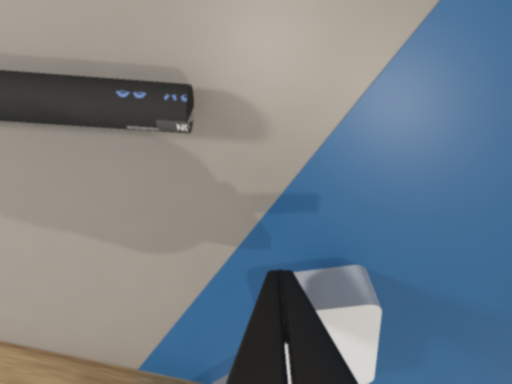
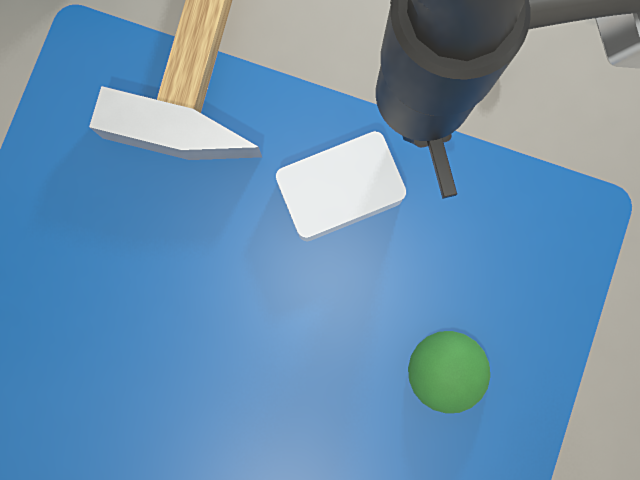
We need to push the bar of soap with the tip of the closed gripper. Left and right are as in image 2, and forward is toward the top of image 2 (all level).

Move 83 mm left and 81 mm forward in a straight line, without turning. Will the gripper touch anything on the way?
No.
